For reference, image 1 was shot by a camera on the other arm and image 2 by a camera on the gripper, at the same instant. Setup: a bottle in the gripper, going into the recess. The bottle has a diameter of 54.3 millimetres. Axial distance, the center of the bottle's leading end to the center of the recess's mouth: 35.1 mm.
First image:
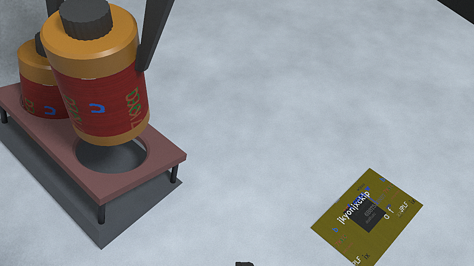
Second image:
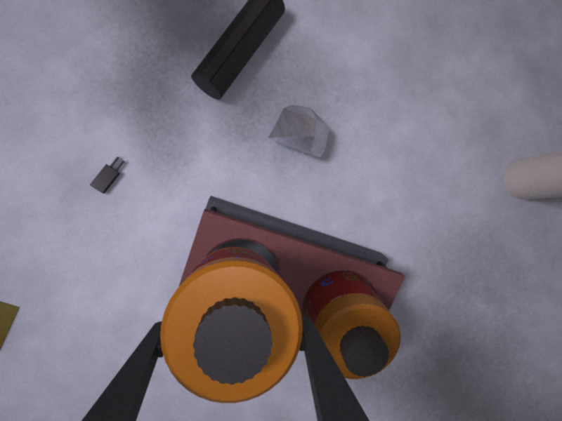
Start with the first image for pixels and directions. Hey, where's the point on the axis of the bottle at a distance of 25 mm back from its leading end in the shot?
x=106, y=94

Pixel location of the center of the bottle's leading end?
x=112, y=118

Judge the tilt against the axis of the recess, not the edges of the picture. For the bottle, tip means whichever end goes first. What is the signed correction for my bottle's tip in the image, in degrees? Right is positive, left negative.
-11°

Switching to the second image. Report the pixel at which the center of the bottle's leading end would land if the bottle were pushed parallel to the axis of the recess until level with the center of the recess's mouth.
x=235, y=268

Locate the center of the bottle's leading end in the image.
x=233, y=290

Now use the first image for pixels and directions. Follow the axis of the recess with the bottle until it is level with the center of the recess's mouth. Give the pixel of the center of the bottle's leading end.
x=110, y=154

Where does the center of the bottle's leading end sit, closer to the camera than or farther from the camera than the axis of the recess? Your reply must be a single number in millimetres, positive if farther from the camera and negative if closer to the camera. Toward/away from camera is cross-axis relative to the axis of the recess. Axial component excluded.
-7.8

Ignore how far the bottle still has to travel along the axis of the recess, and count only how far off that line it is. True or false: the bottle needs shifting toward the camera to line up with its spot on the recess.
False

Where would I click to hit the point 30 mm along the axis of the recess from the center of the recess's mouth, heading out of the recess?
x=113, y=117

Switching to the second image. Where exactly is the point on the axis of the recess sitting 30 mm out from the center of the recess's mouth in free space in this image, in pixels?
x=240, y=296

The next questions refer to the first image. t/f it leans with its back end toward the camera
true

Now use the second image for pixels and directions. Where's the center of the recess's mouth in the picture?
x=241, y=276

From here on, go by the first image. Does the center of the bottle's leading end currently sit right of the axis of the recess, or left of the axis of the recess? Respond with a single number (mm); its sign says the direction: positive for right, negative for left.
-0.8

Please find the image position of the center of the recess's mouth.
x=112, y=147

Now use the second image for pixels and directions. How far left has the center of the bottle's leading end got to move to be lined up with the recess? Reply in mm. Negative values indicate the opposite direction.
-4.2
